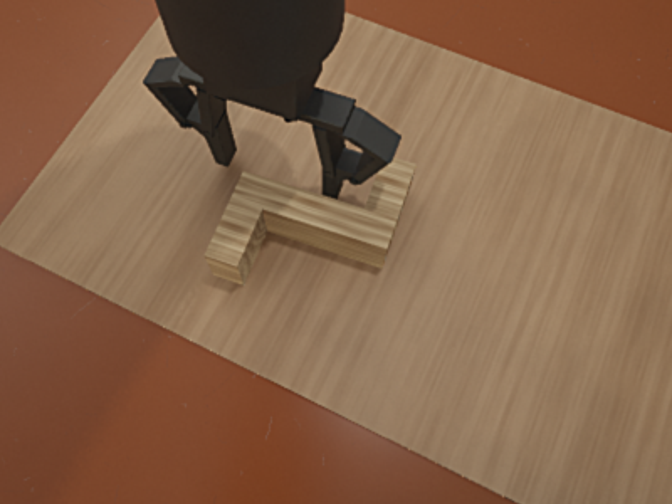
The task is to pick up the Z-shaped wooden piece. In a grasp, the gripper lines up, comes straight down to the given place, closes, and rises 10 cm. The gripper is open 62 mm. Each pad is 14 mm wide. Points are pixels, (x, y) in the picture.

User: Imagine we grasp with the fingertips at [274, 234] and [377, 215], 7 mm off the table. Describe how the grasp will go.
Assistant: A finger hits the Z-shaped wooden piece on the way in.
